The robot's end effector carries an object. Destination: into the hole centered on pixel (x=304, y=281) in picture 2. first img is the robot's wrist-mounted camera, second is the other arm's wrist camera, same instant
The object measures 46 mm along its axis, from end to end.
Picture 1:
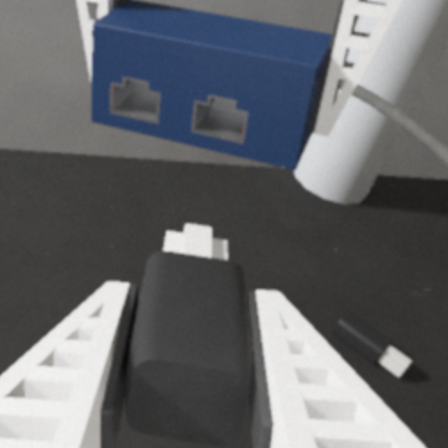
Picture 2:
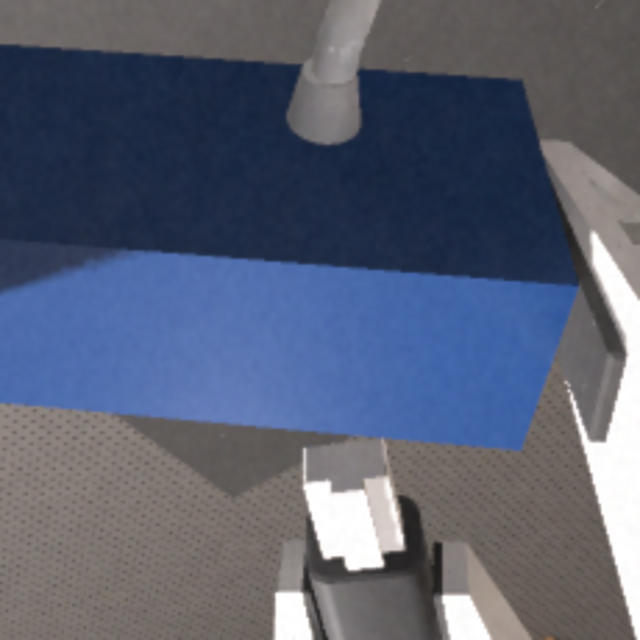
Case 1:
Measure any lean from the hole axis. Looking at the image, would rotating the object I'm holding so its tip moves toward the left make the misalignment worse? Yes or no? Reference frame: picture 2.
Yes

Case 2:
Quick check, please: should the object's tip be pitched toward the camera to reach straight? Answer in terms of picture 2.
Yes

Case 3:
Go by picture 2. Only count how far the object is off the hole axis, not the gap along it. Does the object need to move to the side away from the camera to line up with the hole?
No

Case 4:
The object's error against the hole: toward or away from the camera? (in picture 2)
Away

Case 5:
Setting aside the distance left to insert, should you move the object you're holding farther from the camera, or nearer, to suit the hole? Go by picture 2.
Nearer

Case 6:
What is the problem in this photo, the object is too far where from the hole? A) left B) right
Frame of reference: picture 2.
B
